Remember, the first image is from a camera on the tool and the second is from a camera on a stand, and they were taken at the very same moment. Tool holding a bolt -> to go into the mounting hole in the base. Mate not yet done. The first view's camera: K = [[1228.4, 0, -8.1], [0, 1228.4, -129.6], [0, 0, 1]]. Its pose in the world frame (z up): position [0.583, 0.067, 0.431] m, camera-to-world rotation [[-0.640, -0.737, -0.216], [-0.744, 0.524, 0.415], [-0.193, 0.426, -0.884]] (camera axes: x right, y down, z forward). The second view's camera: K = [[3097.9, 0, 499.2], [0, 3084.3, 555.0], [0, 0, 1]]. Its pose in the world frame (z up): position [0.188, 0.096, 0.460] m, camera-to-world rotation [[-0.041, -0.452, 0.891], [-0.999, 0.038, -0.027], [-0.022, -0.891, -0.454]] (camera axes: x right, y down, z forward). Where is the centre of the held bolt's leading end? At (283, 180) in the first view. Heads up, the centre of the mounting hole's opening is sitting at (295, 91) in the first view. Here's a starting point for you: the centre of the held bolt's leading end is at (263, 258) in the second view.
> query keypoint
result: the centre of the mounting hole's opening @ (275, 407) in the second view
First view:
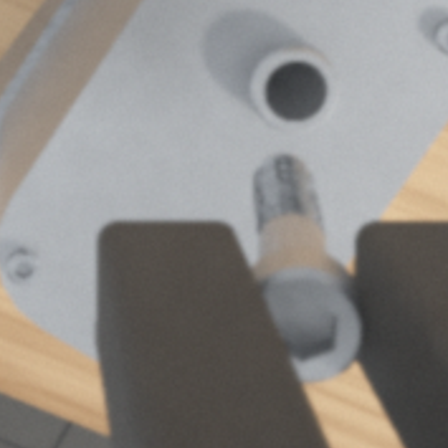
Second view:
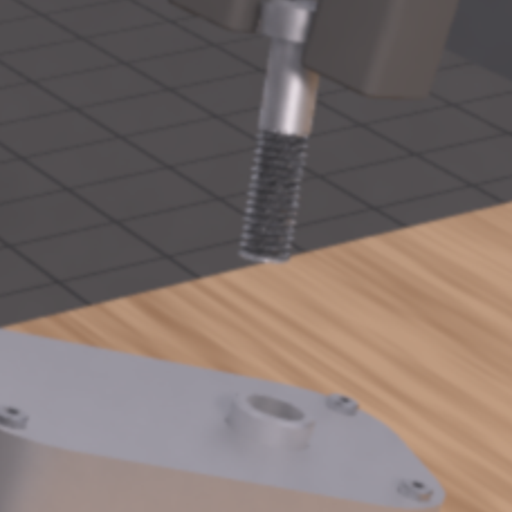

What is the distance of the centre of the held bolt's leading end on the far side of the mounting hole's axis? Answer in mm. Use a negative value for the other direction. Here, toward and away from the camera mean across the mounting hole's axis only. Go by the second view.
-0.2
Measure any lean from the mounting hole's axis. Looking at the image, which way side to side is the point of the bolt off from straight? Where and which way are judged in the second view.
Right
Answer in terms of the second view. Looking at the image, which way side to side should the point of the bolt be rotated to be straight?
Left
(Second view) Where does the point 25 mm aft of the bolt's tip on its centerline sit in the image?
(298, 38)
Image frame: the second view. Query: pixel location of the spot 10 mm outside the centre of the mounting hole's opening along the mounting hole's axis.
(301, 327)
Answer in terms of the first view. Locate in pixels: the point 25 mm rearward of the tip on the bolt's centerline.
(300, 302)
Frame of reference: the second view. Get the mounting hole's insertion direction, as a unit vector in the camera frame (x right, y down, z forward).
[-0.32, 0.90, 0.31]
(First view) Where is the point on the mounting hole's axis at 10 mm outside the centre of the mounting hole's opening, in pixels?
(319, 121)
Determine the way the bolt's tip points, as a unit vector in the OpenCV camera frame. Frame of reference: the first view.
[0.18, -0.14, 0.97]
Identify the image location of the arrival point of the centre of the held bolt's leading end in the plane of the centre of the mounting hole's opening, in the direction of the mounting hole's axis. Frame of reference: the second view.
(221, 390)
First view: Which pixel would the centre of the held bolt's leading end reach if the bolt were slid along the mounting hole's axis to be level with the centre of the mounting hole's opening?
(248, 124)
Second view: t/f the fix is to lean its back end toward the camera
true
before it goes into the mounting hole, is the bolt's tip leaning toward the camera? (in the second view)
yes
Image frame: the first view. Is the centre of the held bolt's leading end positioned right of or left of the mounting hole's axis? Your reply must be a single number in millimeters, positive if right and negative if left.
-5.2
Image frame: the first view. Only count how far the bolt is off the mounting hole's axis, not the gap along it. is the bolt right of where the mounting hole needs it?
no
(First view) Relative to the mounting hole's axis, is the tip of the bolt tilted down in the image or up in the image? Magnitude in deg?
0°
